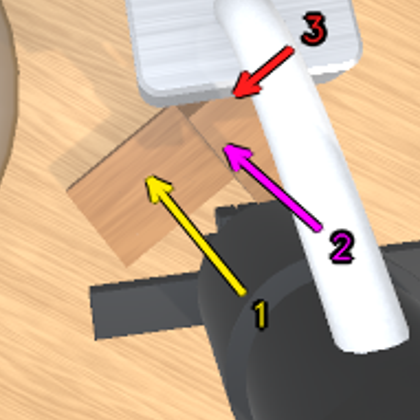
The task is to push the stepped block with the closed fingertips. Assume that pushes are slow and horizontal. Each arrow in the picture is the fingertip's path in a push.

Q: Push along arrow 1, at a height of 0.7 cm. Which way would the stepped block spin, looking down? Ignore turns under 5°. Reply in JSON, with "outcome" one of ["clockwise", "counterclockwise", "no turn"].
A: {"outcome": "clockwise"}
